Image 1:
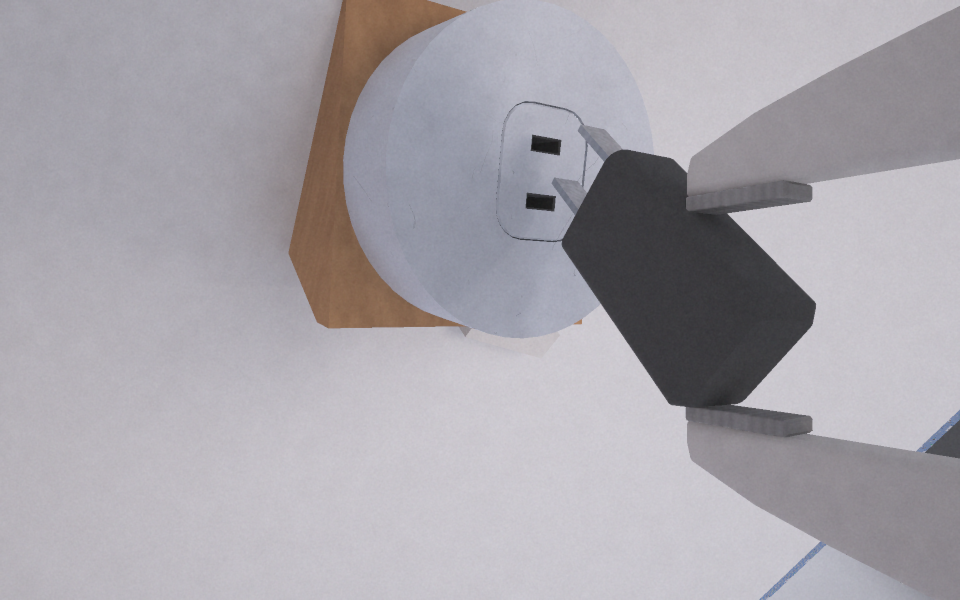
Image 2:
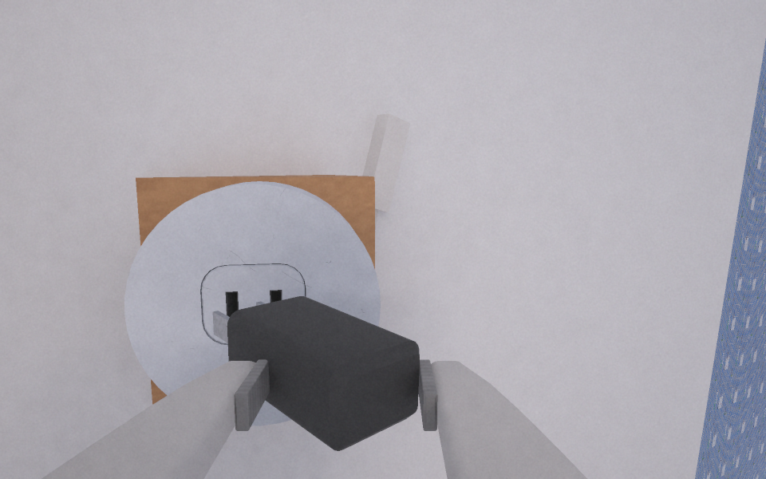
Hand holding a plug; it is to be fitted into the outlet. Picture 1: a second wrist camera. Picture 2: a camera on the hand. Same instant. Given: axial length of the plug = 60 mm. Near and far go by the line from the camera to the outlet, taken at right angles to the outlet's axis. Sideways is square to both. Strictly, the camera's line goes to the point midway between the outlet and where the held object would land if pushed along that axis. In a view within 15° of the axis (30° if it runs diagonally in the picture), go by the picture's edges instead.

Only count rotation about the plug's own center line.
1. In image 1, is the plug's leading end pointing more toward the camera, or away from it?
Away

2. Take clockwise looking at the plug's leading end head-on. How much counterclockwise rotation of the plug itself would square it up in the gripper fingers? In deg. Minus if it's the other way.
-2
